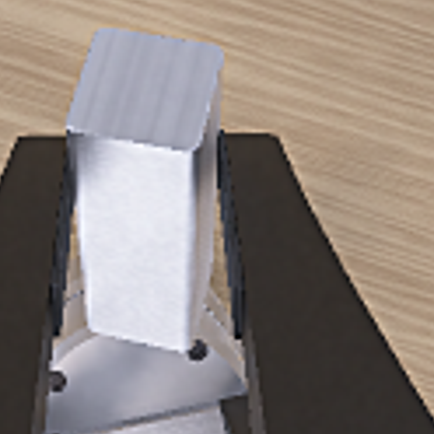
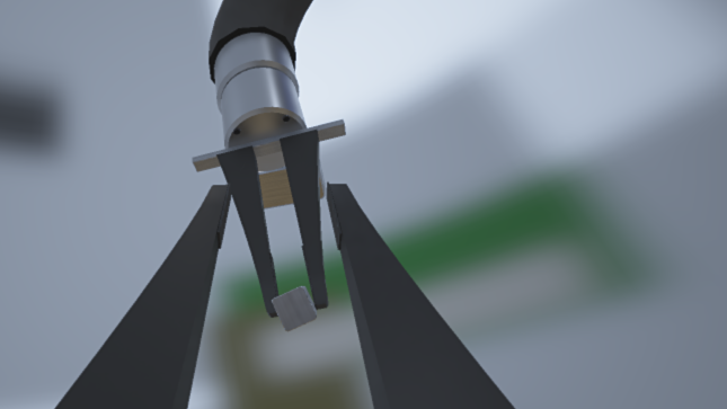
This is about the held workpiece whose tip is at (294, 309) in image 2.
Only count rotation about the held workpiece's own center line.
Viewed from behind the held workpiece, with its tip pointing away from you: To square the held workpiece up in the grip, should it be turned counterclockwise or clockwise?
Counterclockwise

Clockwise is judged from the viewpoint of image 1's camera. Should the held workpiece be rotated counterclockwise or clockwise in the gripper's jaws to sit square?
Counterclockwise

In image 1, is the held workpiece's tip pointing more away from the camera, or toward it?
Away

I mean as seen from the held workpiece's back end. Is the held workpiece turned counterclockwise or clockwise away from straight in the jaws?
Clockwise
